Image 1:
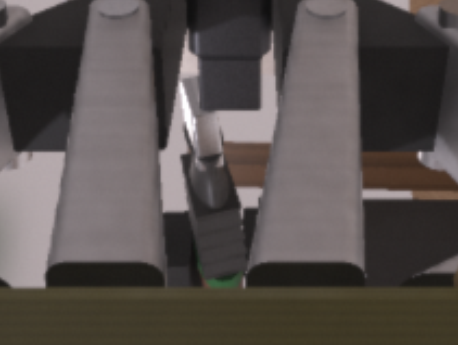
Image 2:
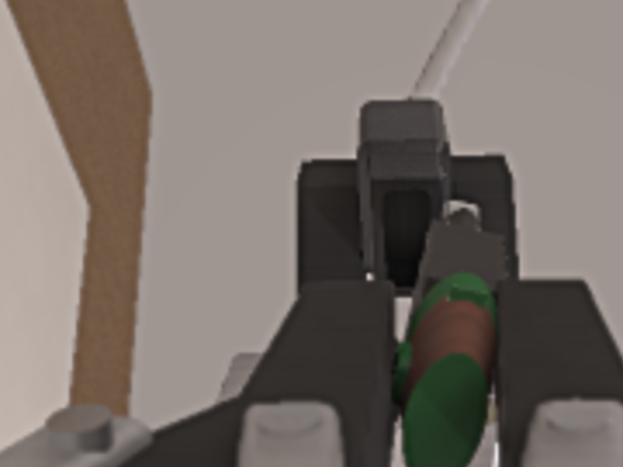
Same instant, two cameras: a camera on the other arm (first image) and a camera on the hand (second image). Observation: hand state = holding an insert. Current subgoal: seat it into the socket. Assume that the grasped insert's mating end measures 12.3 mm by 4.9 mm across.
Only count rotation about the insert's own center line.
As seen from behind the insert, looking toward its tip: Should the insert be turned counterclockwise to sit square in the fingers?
yes
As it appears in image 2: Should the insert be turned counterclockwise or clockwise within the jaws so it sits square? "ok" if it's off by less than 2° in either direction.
counterclockwise
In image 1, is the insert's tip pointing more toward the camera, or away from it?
toward
